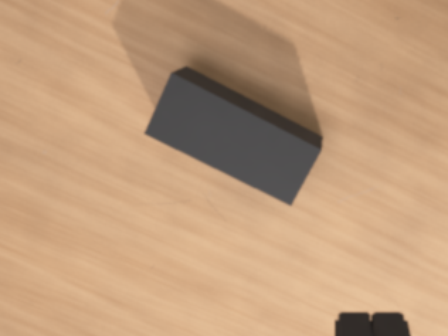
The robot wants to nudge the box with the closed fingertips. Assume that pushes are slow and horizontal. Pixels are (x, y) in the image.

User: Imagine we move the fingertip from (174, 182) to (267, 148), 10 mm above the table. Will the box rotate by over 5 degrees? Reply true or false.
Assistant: true
